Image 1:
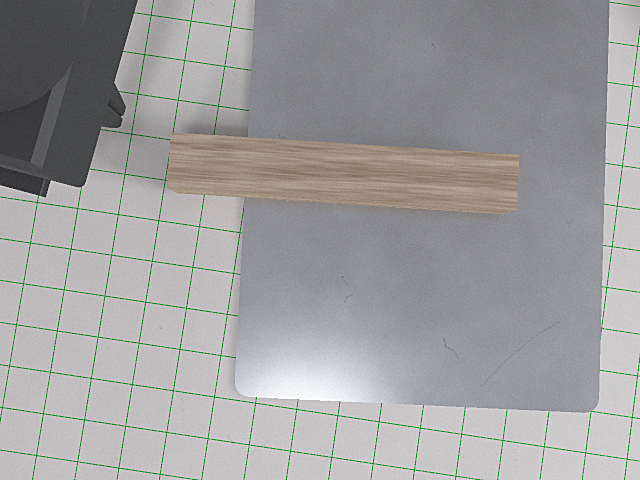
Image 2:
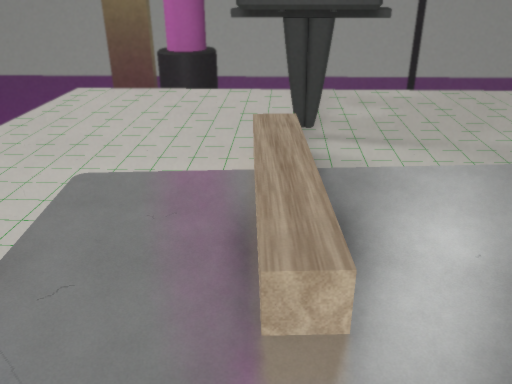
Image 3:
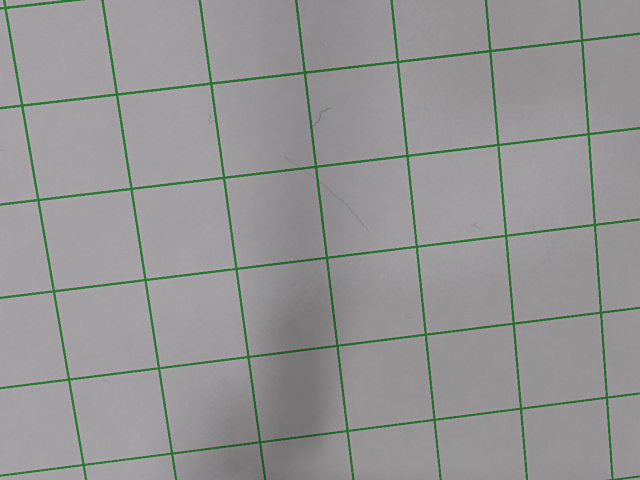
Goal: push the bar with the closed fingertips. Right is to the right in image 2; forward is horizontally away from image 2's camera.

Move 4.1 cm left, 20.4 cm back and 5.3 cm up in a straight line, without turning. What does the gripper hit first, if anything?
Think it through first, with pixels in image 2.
Path of the gripper's tip: (305, 126) to (246, 151)
Height above the table: 0.5 cm to 5.8 cm
After 3.4 cm, a finger hits the bar at (295, 113).
Answer: The bar
